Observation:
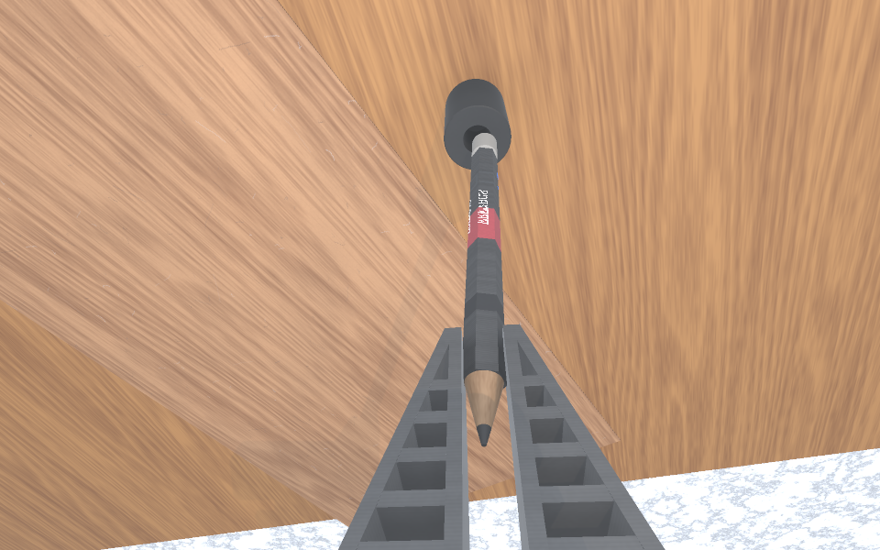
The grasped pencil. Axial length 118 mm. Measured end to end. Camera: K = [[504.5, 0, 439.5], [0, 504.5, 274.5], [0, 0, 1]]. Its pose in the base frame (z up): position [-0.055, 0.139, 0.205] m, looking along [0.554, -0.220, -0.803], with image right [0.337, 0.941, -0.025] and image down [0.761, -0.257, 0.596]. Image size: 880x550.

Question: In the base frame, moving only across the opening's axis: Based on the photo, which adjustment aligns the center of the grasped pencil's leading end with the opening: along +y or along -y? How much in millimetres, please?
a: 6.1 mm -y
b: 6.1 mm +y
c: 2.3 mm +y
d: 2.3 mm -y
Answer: d

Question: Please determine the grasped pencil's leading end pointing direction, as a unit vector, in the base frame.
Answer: [-0.02, 0.05, -1.00]

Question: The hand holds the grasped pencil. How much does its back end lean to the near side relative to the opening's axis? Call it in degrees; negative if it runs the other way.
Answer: -1

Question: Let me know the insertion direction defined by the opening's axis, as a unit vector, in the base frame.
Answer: [0.00, 0.00, -1.00]

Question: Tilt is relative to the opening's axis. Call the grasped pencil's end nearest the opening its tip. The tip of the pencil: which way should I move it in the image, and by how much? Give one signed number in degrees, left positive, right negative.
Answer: 3°

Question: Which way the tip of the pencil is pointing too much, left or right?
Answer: It points too much to the right.

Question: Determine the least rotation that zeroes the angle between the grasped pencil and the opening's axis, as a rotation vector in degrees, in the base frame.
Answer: [-3, -1, 0]
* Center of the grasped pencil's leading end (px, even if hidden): (484, 143)
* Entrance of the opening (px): (477, 139)
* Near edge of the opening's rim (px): (475, 125)
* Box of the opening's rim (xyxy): [463, 125, 492, 153]
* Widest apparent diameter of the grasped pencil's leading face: 19 px
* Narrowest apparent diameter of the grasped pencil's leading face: 17 px
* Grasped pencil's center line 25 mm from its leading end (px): (484, 177)
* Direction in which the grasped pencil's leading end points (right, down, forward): [0.07, -0.62, 0.78]
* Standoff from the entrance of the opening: 5.5 mm
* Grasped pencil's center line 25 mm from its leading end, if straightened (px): (488, 174)
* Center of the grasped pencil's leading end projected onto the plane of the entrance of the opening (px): (483, 137)
